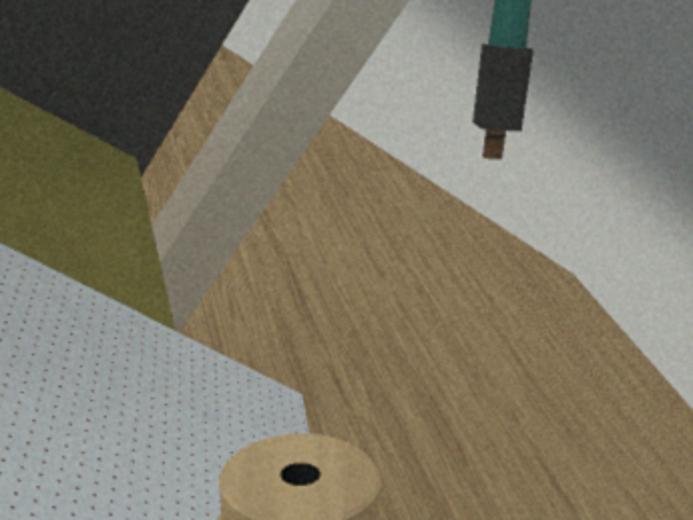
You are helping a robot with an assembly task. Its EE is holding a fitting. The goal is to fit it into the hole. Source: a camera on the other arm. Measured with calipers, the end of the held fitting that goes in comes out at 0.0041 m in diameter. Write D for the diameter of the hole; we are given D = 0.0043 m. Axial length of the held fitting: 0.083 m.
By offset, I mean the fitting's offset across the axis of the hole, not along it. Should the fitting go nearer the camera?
Yes
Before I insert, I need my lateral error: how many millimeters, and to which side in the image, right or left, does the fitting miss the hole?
22.6 mm, right
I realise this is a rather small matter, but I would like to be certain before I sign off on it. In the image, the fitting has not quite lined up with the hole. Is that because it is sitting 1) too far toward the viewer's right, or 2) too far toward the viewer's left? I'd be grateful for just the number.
1
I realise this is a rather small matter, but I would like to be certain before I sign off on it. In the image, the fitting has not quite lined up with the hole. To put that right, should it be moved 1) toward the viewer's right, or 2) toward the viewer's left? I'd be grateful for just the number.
2
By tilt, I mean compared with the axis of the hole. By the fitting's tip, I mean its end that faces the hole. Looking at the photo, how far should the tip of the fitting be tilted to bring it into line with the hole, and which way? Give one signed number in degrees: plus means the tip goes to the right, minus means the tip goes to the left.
2°
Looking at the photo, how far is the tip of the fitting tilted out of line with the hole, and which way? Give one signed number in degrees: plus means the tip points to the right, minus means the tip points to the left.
-2°
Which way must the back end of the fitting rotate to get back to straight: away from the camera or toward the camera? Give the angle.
Toward the camera, 4°
